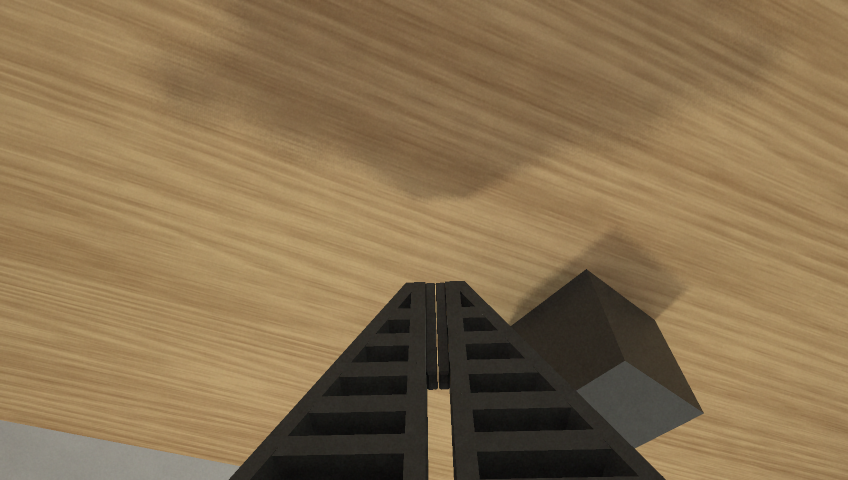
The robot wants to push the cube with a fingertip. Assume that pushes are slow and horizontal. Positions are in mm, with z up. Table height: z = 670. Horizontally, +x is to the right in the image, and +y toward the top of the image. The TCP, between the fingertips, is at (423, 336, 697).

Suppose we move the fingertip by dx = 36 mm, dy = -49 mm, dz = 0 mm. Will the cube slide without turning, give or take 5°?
No.

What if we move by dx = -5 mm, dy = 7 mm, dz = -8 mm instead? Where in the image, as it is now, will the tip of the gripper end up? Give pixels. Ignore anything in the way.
(414, 248)

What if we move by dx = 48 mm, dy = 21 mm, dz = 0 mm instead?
(652, 220)
